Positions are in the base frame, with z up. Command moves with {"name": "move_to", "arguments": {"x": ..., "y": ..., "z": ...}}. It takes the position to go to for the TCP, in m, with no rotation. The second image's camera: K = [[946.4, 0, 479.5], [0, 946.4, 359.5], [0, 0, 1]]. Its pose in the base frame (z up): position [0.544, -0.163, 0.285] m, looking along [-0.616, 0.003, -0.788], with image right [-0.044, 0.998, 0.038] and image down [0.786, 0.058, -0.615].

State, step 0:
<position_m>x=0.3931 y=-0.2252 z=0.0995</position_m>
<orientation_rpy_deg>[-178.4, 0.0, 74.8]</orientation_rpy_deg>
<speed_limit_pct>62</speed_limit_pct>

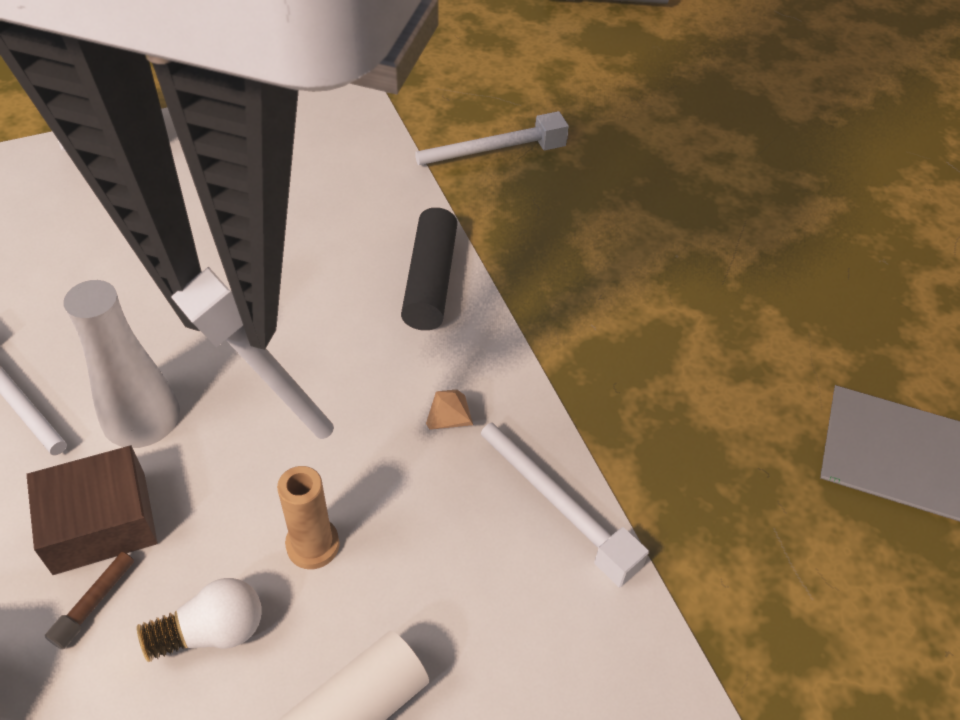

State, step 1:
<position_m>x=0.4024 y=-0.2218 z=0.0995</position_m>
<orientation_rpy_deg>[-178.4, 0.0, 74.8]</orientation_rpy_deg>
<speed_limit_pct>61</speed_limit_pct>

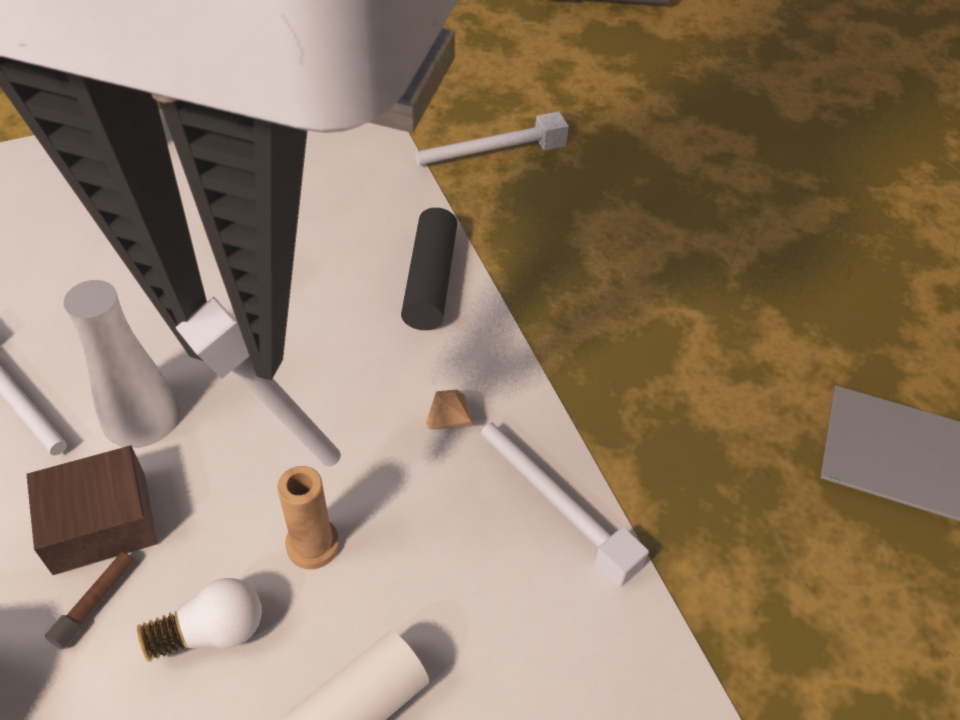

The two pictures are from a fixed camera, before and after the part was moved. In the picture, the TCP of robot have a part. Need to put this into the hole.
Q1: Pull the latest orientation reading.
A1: [-178.4, 0.0, 74.8]

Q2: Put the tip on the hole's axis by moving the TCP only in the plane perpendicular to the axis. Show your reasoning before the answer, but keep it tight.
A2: Now at x=0.4024 y=-0.2218 z=0.0995
Move by x=0.0036 y=-0.0097 z=0.0000
x: 0.4024 + 0.0036 = 0.4060
y: -0.2218 - 0.0097 = -0.2315
z: 0.0995 + 0.0000 = 0.0995
Answer: {"name": "move_to", "arguments": {"x": 0.4060, "y": -0.2315, "z": 0.0995}}

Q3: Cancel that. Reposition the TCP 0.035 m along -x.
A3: {"name": "move_to", "arguments": {"x": 0.3674, "y": -0.2218, "z": 0.0995}}
